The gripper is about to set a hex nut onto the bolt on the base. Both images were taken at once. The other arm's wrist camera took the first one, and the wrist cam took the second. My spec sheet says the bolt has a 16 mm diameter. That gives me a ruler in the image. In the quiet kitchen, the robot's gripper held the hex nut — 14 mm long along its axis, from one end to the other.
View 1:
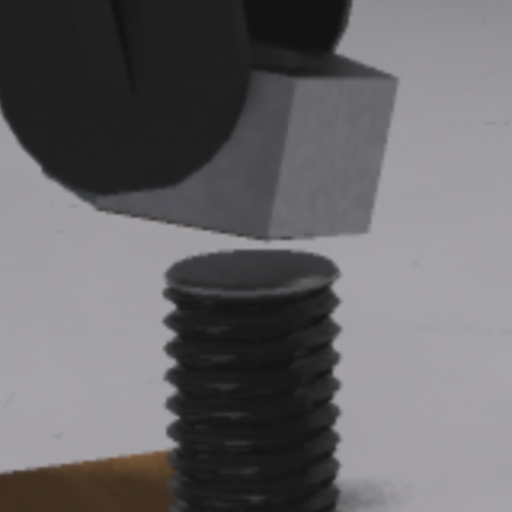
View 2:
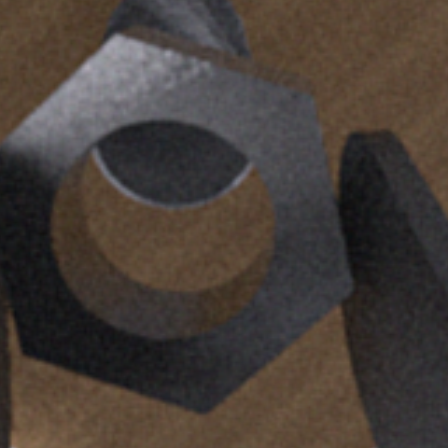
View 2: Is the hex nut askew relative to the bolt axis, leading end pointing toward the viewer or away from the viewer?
Away
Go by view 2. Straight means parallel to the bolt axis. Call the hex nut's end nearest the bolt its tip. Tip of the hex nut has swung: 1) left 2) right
2
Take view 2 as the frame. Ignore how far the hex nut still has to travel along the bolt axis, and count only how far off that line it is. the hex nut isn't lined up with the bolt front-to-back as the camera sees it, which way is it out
back, away from the camera
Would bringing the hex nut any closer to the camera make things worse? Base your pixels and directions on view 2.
No
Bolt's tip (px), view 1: (250, 266)
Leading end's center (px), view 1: (202, 204)
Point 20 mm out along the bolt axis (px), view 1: (247, 35)
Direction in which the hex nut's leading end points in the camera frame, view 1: [-0.14, 0.92, 0.36]
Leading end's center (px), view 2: (179, 196)
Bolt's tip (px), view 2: (175, 127)
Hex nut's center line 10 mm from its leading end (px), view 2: (167, 220)
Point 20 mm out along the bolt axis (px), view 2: (176, 211)
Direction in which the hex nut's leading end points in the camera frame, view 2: [0.15, -0.10, 0.98]
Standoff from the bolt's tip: 0.5 cm
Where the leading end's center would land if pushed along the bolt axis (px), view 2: (179, 174)
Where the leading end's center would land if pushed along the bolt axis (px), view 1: (203, 265)
